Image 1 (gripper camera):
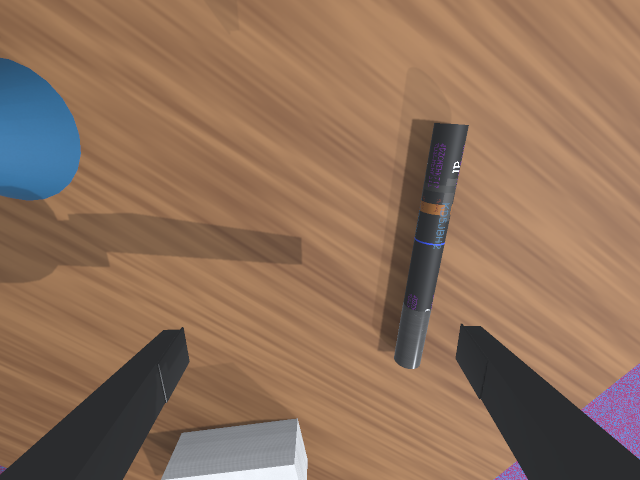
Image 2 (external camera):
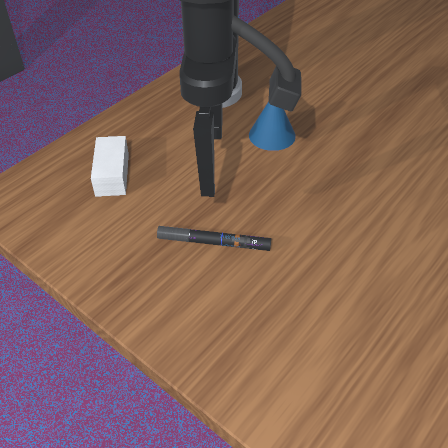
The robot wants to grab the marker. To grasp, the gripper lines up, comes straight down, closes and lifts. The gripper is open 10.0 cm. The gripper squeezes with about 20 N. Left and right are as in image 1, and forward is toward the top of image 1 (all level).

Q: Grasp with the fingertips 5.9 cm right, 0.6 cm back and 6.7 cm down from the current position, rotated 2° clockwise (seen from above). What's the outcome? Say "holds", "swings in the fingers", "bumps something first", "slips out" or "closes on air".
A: holds
